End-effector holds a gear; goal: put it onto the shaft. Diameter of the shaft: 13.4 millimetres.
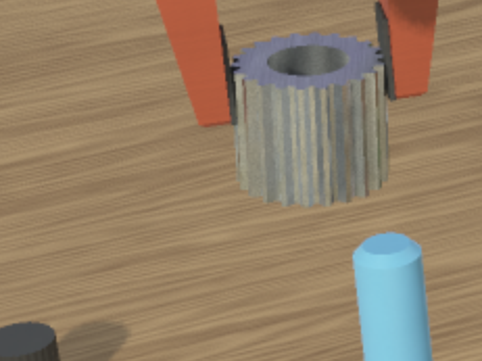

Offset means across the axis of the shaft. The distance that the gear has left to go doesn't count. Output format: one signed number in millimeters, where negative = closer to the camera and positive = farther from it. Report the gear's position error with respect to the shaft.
5.3
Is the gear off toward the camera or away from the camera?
away from the camera
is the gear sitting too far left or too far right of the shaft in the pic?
too far left
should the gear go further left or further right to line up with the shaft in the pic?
further right
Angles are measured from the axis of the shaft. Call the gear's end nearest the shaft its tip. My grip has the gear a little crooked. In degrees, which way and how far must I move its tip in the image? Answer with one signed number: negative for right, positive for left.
-4°
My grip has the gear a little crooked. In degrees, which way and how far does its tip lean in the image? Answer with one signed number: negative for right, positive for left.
4°
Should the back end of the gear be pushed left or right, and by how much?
Left, 4°
